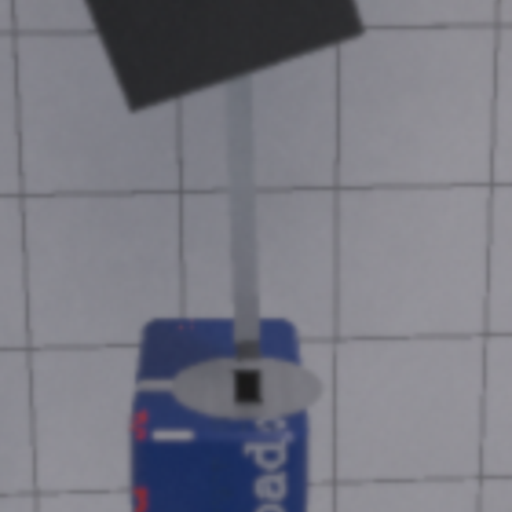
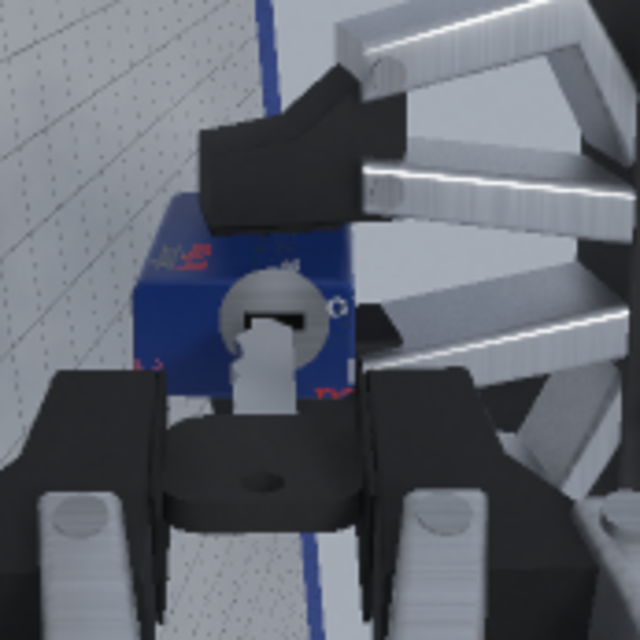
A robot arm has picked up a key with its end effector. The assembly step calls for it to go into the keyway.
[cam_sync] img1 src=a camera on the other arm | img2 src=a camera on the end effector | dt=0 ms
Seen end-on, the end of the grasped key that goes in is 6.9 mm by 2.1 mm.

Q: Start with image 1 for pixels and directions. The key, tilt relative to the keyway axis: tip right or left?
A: Right

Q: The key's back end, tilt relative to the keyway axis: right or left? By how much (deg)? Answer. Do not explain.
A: 2.3 deg left

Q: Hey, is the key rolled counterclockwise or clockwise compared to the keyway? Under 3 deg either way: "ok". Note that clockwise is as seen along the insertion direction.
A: ok

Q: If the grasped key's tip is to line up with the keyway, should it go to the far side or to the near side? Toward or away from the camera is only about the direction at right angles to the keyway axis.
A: Near side
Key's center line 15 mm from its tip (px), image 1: [241, 188]
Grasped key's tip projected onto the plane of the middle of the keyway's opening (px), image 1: [247, 380]
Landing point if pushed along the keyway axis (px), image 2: [262, 320]
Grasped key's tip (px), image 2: [261, 327]
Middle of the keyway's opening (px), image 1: [247, 387]
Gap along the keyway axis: 2.3 mm
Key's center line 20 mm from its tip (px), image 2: [262, 398]

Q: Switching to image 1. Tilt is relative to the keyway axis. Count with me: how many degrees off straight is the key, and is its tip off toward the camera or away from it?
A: 2.8 degrees, away from the camera.

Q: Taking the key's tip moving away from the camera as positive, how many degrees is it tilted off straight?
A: 2.8°
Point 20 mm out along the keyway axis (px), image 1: [249, 158]
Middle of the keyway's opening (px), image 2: [274, 321]
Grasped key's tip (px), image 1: [248, 355]
